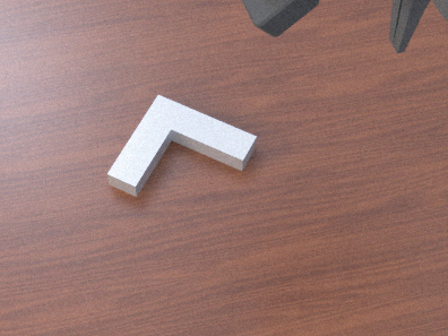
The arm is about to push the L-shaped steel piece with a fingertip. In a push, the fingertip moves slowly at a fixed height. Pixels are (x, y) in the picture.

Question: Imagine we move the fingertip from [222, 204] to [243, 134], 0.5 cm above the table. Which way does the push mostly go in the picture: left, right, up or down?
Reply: up

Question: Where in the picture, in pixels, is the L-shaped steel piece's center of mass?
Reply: [176, 142]

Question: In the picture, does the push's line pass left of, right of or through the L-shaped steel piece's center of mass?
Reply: Right of it

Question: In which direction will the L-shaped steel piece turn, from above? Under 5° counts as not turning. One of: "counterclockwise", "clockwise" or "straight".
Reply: counterclockwise
